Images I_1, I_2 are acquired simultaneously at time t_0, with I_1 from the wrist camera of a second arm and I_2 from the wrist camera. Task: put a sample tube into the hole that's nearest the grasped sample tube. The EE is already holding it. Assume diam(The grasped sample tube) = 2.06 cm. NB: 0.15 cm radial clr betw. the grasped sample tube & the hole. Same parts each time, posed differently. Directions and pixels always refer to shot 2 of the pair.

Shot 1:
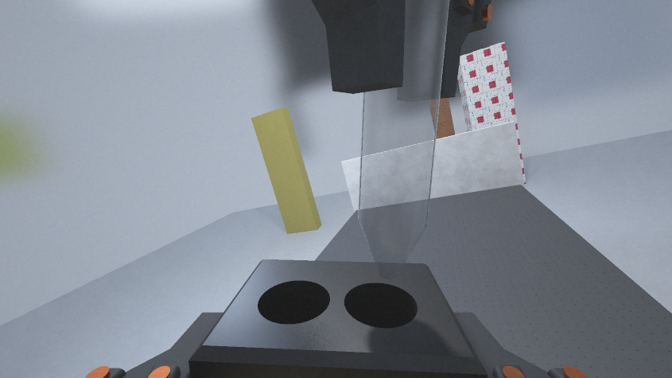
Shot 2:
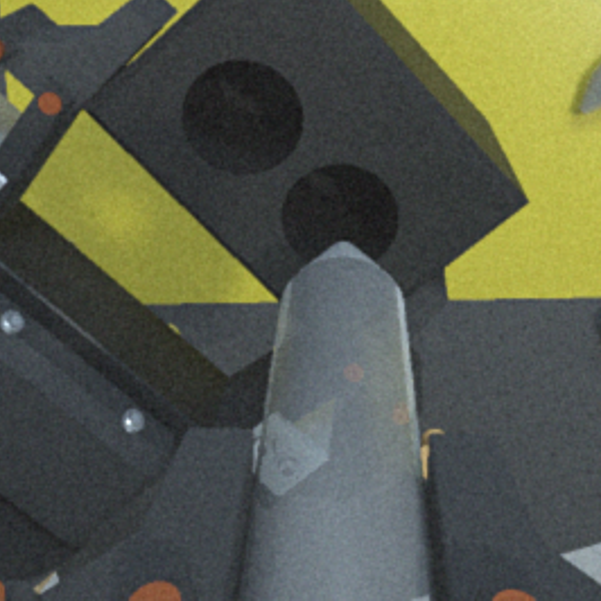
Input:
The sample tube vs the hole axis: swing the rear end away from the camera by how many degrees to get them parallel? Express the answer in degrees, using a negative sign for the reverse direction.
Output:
-1
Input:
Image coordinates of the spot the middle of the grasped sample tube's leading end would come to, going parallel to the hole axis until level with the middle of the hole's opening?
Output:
[344, 228]
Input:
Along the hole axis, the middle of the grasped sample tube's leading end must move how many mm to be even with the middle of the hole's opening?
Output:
10 mm

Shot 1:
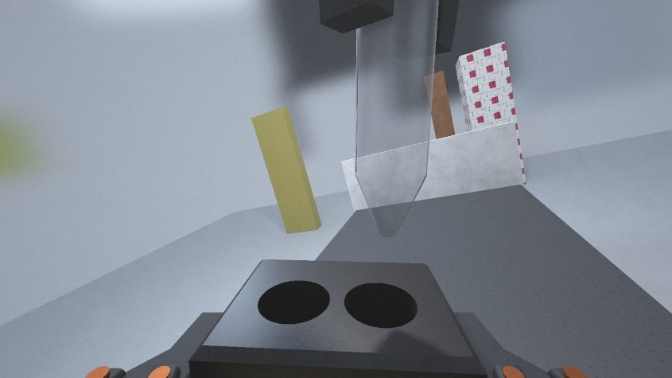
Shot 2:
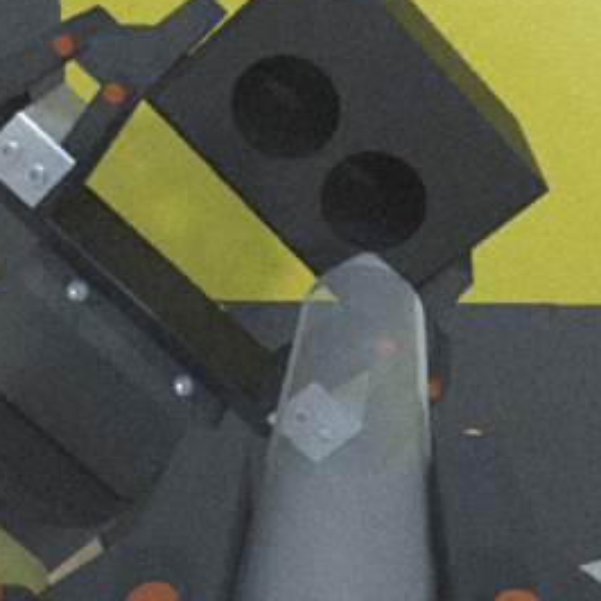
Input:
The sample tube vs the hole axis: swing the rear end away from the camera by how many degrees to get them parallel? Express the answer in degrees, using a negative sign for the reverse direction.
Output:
0
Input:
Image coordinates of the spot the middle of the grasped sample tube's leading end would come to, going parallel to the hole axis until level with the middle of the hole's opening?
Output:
[372, 210]
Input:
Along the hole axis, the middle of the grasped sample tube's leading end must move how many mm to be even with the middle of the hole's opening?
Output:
24 mm

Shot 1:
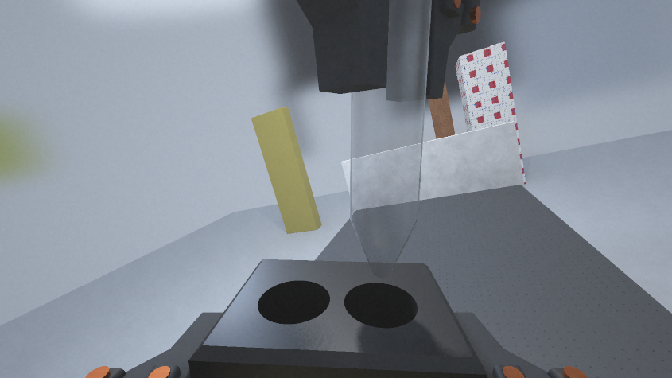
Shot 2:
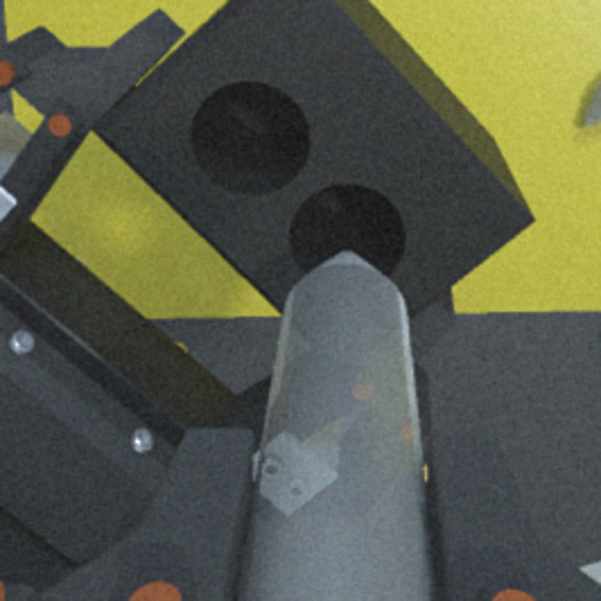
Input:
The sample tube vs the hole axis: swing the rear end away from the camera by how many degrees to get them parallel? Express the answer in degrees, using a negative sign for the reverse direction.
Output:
0
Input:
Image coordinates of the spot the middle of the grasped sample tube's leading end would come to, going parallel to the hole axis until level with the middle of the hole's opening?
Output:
[347, 238]
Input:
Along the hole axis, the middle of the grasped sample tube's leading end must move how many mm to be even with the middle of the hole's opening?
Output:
10 mm

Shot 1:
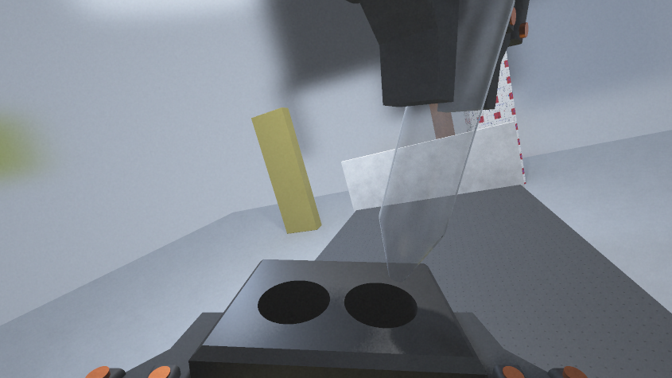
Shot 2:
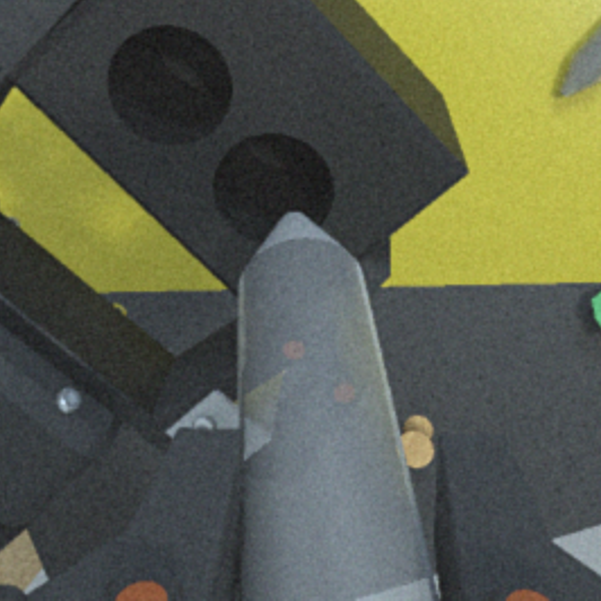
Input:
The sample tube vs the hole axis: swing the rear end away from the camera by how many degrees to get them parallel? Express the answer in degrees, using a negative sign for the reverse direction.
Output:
-6
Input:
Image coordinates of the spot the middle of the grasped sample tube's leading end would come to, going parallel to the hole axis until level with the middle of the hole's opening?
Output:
[297, 203]
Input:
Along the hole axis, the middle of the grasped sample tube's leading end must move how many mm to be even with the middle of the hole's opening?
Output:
8 mm

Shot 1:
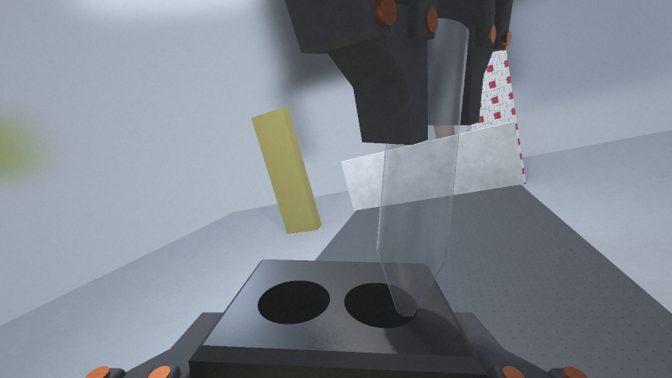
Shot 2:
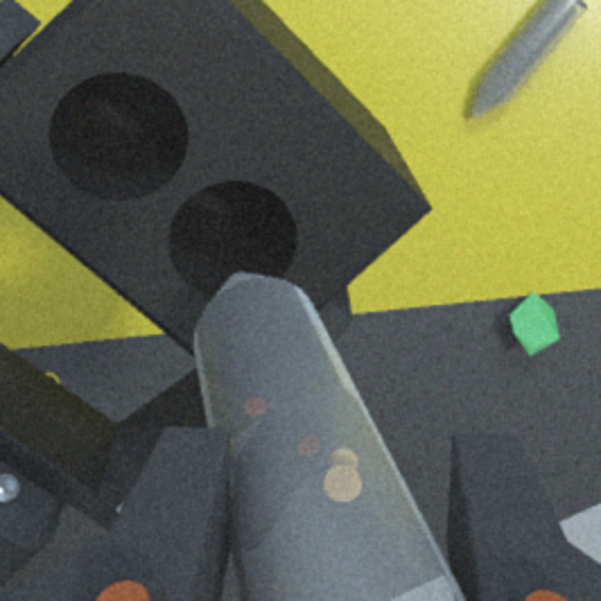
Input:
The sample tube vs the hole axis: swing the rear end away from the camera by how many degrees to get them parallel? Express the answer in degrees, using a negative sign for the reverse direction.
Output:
+3
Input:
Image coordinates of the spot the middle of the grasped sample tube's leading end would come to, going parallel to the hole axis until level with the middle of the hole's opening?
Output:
[239, 283]
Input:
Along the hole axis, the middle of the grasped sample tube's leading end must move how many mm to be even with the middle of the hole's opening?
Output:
1 mm
